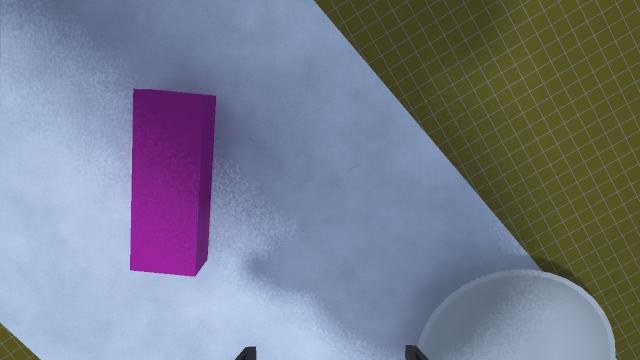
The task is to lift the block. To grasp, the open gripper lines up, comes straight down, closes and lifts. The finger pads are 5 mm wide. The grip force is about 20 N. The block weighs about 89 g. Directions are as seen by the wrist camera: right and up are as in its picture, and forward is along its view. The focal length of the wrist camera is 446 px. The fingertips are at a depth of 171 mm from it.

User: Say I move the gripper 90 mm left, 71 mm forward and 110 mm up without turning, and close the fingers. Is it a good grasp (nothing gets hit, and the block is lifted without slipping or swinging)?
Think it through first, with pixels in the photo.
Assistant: Open fingertips: (109, 99) and (214, 97)
Their height above the table: 18 mm
Way in: clear.
The fingers overlap it by 9 mm from their tips.
Width at the pads: 36 mm
Once gripped, the pads press on it head-on.
Weight: about 89 g
Center of mass: (173, 181), 48 mm horizontally from the middle of where it's gripped
The pads can hold that.
Answer: Yes
